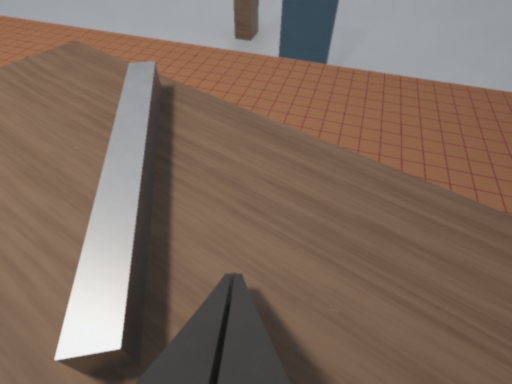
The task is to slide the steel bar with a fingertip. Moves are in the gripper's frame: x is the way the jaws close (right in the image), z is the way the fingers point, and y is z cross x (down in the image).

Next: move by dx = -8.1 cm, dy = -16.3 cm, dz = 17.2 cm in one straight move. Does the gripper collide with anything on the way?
No

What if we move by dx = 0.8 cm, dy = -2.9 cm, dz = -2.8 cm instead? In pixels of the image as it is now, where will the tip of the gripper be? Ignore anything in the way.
(248, 251)
